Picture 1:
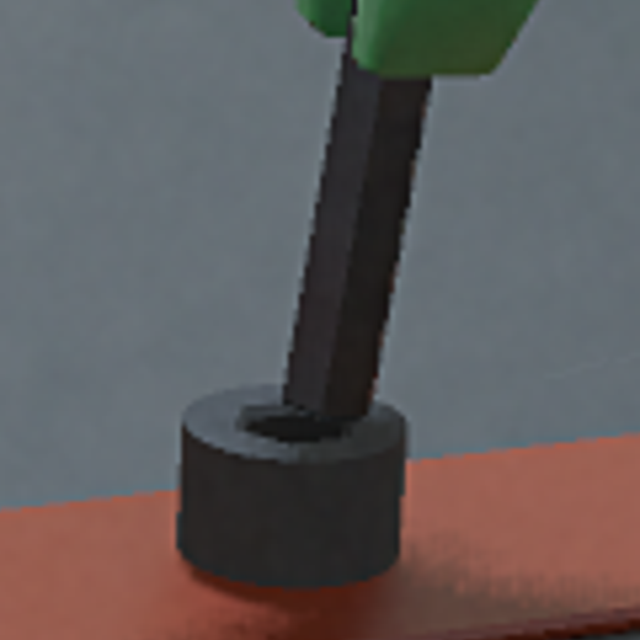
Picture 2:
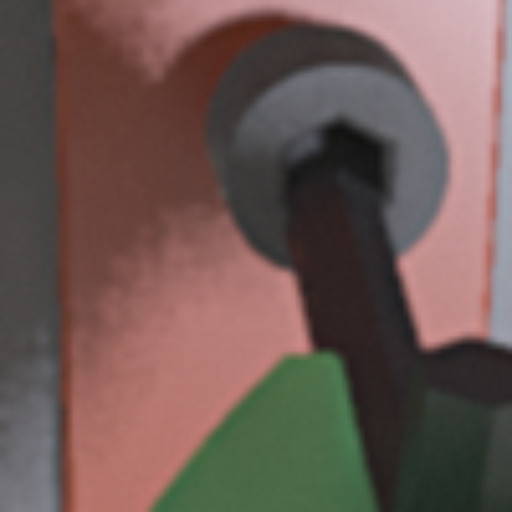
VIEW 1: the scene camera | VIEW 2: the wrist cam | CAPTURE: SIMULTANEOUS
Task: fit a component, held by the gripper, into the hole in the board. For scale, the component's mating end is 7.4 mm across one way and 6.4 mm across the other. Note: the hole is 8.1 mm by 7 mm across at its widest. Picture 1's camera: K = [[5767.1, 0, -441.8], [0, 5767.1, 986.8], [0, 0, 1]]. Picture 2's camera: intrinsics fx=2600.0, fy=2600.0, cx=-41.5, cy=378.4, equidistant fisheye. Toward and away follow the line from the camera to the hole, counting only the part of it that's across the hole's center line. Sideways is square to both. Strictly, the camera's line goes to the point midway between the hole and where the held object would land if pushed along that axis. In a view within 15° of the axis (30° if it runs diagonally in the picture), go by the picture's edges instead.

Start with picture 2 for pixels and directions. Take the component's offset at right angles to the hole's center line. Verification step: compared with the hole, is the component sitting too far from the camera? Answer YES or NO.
YES
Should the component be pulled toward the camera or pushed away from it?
pulled
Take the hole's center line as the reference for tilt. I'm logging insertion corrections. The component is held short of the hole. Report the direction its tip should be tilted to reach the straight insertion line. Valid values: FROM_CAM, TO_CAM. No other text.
FROM_CAM
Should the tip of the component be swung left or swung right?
It should be swung left.
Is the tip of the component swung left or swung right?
It's swung right.
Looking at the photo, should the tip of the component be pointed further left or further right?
It should be pointed further left.
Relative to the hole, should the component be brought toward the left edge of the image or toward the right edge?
It should be brought toward the right edge.
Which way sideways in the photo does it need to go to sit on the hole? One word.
right
